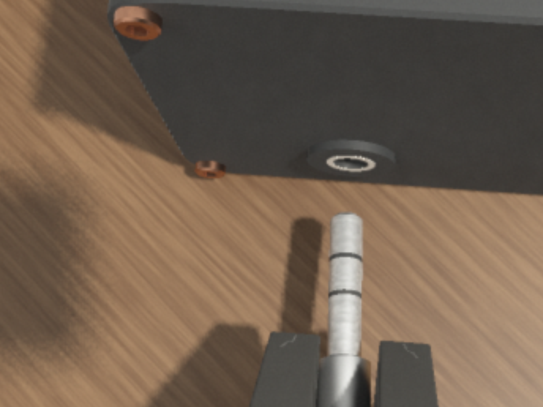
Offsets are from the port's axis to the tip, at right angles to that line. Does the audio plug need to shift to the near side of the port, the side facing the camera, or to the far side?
near
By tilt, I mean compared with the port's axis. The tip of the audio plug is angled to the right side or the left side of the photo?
It is angled to the left side.
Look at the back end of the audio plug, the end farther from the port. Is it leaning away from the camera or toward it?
Toward it
